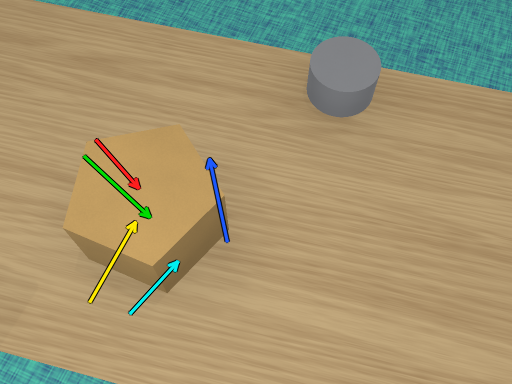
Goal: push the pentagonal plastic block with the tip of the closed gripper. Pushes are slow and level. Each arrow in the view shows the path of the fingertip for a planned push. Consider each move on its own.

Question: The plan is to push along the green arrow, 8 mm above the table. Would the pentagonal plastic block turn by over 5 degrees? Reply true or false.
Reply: false

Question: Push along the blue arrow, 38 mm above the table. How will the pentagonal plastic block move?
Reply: It slides, and turns counterclockwise by about 35° (seen from above).
